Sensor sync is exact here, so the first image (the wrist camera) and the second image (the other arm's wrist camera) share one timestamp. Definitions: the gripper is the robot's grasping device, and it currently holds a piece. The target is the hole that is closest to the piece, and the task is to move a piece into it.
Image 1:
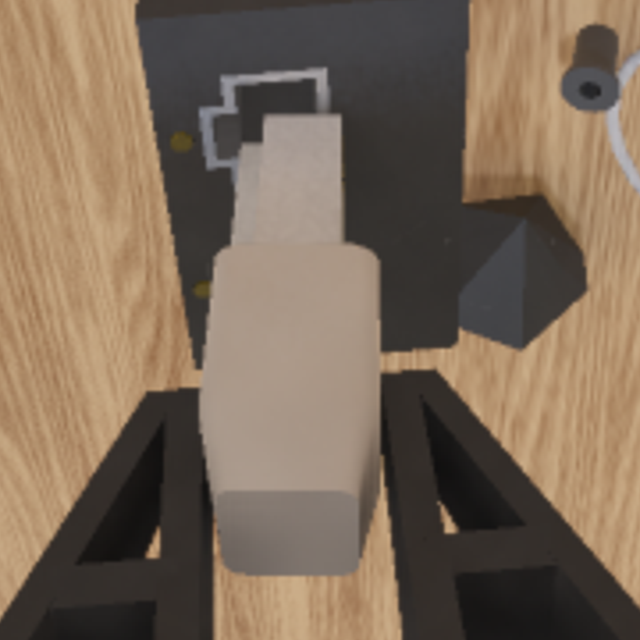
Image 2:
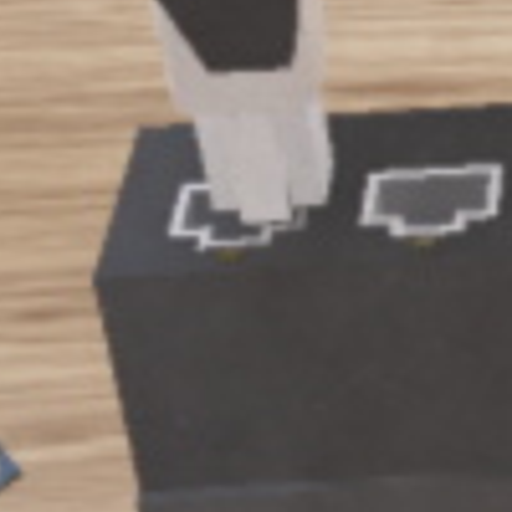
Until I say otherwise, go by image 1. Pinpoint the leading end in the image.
[305, 161]

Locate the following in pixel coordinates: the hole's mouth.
[279, 132]

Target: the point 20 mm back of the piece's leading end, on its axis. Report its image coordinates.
[296, 354]

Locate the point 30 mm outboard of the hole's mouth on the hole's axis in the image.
[300, 441]

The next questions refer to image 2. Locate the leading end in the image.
[273, 187]

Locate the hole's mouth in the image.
[242, 207]

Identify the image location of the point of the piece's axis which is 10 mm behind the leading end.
[259, 114]

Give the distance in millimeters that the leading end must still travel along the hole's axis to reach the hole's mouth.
0.7 mm

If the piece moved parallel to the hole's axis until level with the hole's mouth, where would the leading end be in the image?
[274, 193]

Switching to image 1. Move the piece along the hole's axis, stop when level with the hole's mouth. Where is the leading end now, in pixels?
[304, 155]

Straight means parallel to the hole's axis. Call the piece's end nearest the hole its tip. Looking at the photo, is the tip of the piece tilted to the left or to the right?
To the right.

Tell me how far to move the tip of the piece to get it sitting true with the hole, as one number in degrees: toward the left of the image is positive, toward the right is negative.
6°

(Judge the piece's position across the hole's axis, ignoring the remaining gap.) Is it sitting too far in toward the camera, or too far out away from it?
Too far out away from it

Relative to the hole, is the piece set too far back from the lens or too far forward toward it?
Too far back from the lens, 3.1 mm.

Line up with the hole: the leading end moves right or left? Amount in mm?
2.1 mm left

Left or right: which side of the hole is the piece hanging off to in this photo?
right
